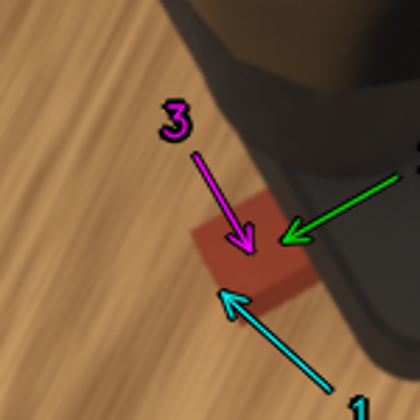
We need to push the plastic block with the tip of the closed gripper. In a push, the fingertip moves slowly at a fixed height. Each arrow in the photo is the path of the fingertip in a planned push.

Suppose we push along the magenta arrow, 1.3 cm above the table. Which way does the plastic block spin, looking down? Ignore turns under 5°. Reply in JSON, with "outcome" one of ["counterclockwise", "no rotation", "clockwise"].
{"outcome": "no rotation"}
